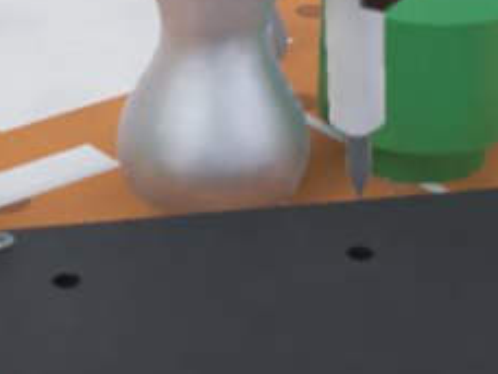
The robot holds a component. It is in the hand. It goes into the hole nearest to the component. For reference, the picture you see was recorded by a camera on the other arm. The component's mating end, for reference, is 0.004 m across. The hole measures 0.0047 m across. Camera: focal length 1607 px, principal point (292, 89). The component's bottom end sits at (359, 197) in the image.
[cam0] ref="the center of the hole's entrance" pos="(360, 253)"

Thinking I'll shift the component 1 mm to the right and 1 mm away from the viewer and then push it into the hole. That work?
No. Swing the component's top 4° to the right and 10° away from the viewer, pivoting on its tip. Then make that move, and guide it straight in.
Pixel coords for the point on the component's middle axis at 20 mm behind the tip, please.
(356, 98)
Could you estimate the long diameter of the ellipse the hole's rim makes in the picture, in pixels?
28
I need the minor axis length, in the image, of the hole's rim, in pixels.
14
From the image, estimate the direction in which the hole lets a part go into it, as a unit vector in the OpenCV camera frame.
[-0.04, 0.90, 0.43]
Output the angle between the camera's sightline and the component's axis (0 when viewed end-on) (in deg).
51
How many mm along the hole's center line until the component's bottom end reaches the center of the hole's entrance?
11 mm
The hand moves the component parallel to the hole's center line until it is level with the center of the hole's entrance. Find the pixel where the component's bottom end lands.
(356, 255)
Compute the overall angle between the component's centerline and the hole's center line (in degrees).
11
